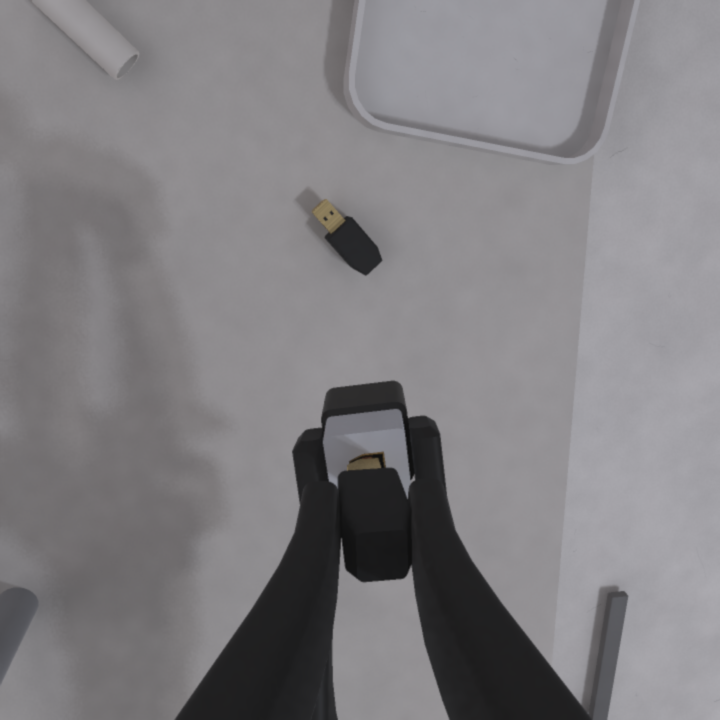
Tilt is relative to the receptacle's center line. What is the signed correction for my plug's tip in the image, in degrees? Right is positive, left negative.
6°
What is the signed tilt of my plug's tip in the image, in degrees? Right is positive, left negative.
-6°
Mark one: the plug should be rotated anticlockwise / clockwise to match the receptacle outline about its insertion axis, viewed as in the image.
anticlockwise
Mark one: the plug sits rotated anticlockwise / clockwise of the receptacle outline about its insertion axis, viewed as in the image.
clockwise
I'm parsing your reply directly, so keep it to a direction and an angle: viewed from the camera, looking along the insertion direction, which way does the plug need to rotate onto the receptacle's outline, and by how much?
counterclockwise 6°
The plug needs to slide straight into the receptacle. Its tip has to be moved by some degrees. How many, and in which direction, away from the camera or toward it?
2 degrees, toward the camera.
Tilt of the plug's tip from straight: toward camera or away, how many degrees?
Away, 2°
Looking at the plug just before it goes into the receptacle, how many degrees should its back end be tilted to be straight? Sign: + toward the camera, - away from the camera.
-2°
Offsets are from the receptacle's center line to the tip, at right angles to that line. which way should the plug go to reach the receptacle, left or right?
right
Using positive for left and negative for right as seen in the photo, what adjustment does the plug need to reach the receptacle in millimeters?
-1 mm
